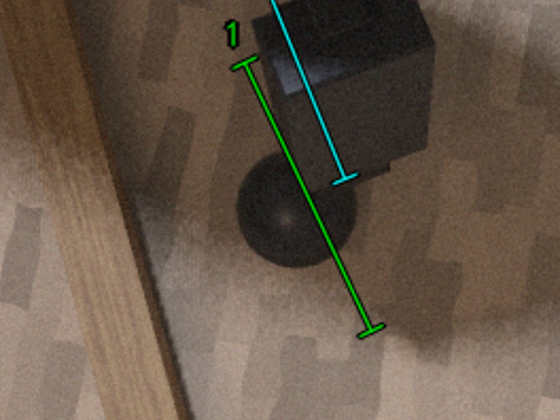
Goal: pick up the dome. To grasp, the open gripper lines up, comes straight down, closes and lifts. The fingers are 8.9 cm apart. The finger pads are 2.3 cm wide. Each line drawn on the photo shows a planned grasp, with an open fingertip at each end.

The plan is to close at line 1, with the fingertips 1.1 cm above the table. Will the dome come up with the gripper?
No
